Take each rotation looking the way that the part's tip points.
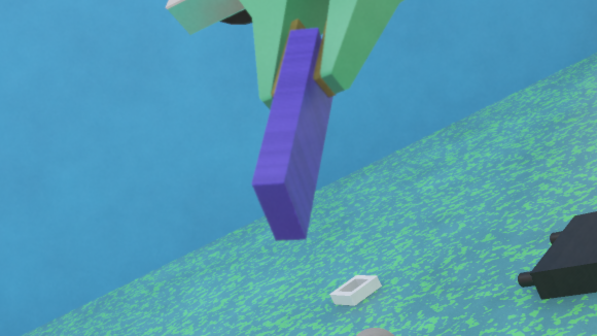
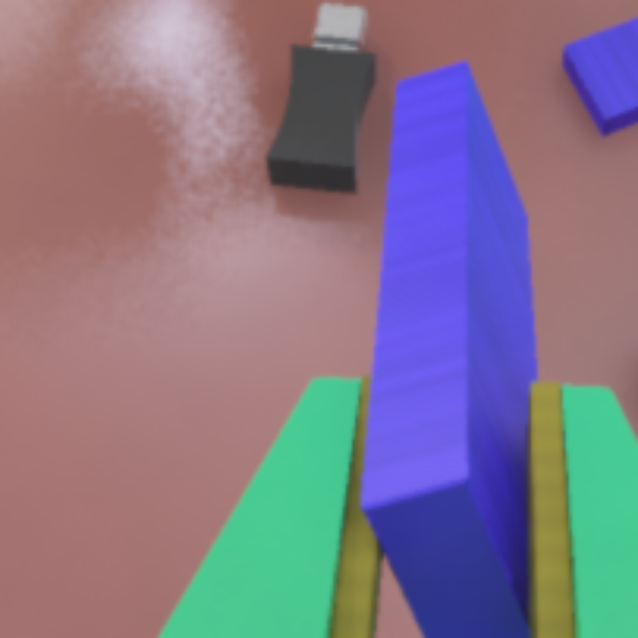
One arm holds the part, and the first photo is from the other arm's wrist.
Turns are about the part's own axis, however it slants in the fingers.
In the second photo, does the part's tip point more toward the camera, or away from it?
away

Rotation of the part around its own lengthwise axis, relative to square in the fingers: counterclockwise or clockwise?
counterclockwise

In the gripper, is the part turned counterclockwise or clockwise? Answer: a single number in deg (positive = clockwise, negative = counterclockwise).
-21

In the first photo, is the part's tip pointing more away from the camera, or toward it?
toward
